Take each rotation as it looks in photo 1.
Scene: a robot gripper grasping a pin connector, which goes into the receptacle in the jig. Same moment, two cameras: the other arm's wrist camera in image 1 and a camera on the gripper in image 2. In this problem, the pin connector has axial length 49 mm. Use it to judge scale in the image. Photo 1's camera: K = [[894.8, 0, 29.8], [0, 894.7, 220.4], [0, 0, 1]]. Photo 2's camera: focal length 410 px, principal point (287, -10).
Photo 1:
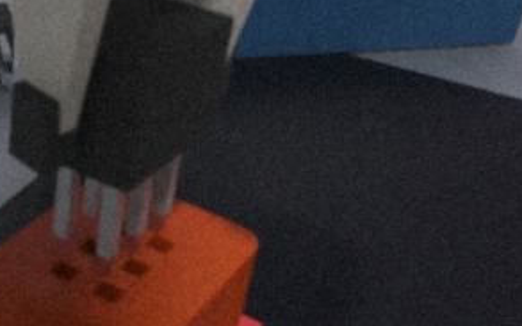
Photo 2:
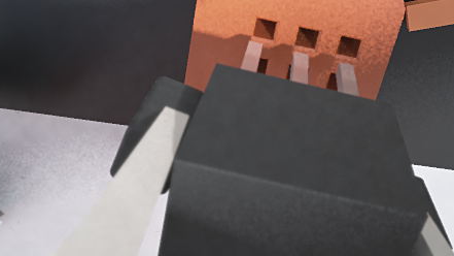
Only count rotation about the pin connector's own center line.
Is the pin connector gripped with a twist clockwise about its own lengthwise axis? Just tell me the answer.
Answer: no
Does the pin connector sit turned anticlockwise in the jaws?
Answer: yes
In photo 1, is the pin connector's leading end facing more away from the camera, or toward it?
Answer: away
